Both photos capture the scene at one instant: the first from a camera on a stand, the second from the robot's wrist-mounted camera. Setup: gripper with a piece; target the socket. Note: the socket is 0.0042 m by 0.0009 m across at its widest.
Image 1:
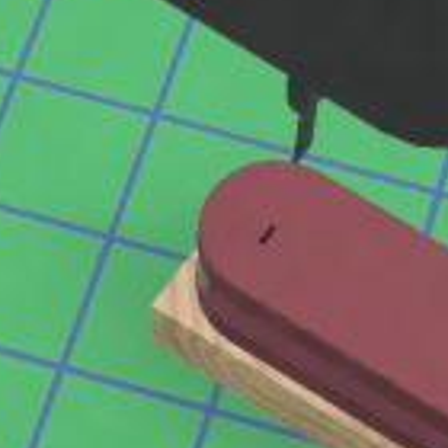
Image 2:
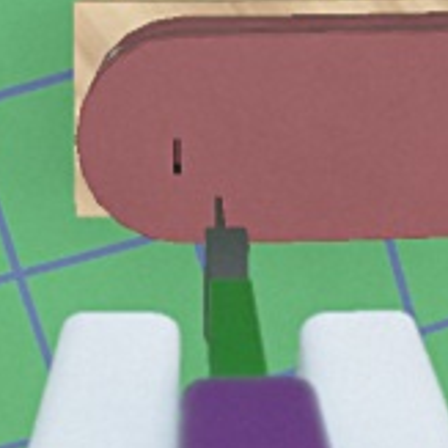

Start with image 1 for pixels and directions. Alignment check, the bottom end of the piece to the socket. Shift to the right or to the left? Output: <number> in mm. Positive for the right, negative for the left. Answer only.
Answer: -3.8

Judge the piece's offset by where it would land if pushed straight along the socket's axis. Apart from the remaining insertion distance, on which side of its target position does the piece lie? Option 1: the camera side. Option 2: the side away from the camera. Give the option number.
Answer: 1

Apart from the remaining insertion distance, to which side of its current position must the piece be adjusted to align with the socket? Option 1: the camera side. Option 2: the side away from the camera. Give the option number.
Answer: 2

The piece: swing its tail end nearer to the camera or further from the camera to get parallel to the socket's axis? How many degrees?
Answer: 0 deg
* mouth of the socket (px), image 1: x=268, y=234
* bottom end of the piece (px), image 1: x=302, y=153
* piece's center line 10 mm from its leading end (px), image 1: x=307, y=116
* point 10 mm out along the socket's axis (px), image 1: x=271, y=202
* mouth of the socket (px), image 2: x=177, y=156
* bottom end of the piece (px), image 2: x=217, y=215
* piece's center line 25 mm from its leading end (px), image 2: x=227, y=297
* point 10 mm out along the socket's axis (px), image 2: x=176, y=176
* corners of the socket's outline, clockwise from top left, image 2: x=173, y=139, x=181, y=139, x=181, y=174, x=173, y=174
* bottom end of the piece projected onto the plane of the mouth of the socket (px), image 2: x=213, y=154
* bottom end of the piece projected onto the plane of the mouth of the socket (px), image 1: x=291, y=246
